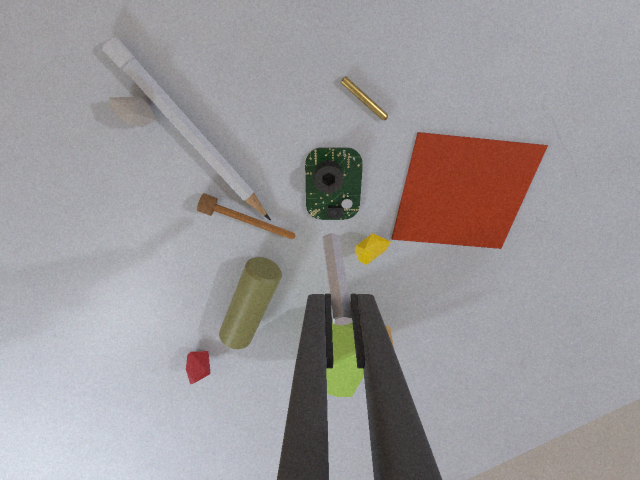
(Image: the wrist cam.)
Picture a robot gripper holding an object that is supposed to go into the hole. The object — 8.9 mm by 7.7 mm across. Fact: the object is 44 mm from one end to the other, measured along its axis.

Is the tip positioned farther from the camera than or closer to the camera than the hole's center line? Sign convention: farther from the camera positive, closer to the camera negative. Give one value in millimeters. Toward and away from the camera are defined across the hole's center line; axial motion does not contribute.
0.8

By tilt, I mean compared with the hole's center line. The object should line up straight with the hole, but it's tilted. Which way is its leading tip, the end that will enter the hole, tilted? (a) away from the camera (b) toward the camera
b

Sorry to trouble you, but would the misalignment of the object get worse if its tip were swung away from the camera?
No

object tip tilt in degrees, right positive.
-4

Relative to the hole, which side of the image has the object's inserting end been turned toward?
Left
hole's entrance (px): (328, 180)
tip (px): (330, 238)
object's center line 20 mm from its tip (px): (335, 272)
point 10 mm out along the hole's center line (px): (329, 186)
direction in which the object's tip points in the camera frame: [-0.09, -0.76, 0.64]
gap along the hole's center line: 69.1 mm
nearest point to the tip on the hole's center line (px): (331, 236)
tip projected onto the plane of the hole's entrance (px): (328, 181)
